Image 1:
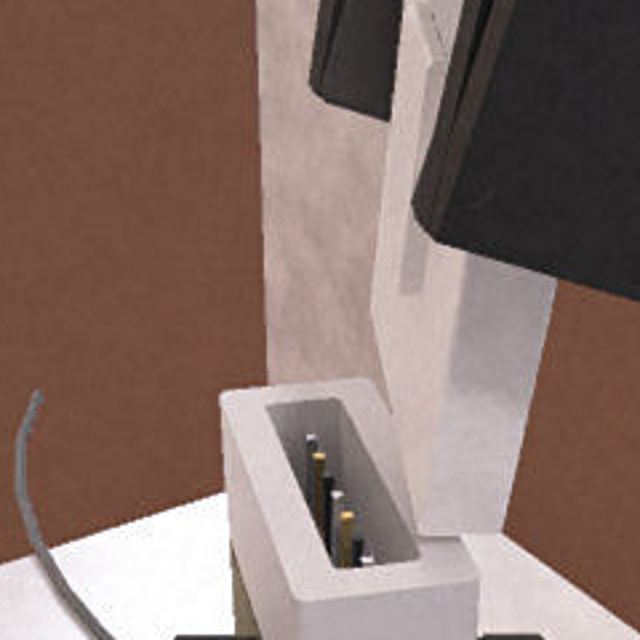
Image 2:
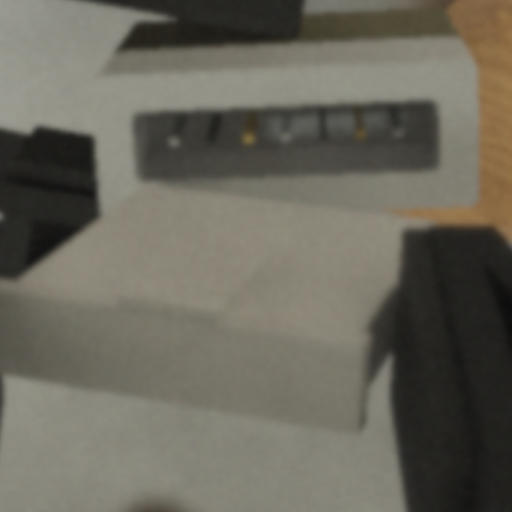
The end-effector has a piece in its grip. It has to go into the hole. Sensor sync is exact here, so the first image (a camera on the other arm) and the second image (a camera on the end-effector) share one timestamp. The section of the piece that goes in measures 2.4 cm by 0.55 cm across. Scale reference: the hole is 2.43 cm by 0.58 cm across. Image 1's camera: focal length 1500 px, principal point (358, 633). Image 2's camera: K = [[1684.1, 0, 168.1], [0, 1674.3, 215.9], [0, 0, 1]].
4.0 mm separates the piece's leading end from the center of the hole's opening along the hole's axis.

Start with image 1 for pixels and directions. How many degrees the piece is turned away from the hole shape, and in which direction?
5° clockwise

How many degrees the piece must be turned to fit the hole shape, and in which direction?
5° counterclockwise

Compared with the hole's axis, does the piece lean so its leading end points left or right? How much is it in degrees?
left, 5°

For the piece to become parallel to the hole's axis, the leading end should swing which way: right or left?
right

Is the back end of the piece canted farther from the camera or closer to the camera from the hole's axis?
closer

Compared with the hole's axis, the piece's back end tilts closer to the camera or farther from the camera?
closer

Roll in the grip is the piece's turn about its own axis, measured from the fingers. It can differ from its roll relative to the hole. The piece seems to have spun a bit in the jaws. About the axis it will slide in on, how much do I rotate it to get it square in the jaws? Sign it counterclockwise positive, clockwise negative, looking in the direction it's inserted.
2°

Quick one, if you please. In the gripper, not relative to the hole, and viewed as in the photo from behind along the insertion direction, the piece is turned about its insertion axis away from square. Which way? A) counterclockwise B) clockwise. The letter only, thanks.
B

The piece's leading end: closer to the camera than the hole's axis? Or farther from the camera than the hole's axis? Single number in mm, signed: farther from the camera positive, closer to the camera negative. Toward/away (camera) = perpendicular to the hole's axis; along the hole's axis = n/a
1.5
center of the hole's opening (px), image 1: (337, 475)
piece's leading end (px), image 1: (431, 413)
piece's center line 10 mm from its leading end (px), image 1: (450, 293)
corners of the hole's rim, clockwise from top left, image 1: (264, 404), (339, 396), (424, 559), (334, 571)
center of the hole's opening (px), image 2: (285, 141)
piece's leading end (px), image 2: (285, 234)
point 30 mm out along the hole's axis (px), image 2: (276, 243)
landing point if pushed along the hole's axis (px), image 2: (286, 221)
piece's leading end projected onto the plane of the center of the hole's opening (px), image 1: (429, 466)

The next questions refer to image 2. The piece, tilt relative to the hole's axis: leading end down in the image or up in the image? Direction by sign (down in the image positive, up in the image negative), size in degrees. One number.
-2
